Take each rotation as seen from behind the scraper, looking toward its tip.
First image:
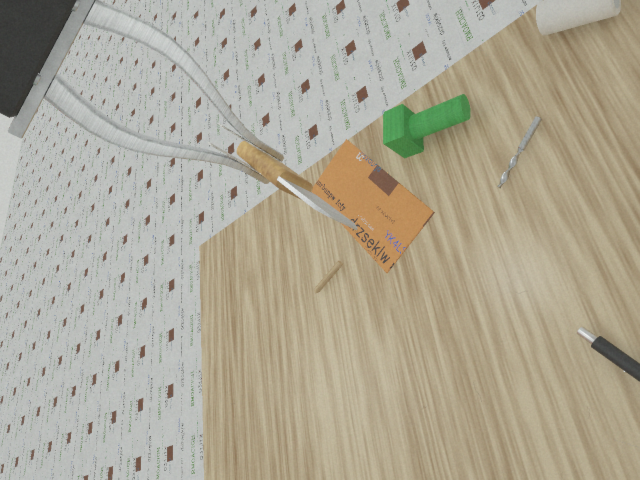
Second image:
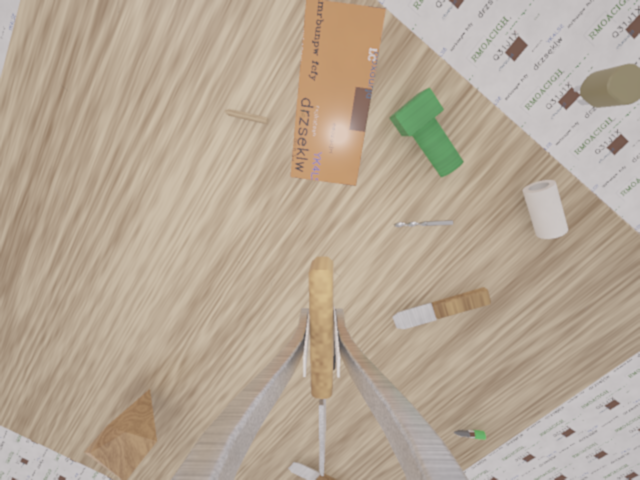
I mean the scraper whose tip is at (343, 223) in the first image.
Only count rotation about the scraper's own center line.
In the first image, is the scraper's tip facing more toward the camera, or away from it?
toward
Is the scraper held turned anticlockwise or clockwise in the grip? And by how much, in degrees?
clockwise, 2.9°
